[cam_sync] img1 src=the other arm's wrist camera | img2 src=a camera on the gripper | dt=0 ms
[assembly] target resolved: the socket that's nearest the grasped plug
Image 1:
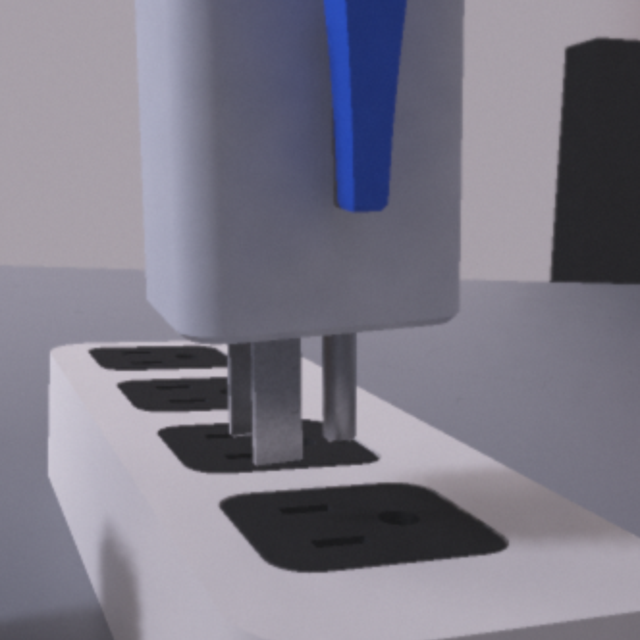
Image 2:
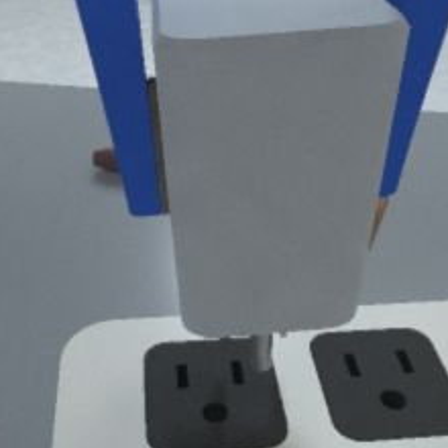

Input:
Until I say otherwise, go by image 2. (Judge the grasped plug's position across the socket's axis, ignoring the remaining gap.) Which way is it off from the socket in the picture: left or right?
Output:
Right
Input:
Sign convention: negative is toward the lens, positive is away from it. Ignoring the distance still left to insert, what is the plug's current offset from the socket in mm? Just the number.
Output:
7
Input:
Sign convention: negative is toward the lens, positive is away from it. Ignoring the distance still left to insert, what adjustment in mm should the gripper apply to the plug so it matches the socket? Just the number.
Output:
-7
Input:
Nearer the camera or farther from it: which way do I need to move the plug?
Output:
Nearer the camera.
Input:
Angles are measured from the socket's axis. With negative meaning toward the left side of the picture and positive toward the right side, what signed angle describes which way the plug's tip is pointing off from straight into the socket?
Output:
+4°
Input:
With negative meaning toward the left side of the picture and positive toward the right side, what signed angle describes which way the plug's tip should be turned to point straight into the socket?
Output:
-4°
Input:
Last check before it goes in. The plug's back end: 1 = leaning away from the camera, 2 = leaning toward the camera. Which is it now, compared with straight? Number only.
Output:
1
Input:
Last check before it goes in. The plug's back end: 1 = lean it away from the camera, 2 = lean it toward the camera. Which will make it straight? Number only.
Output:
2
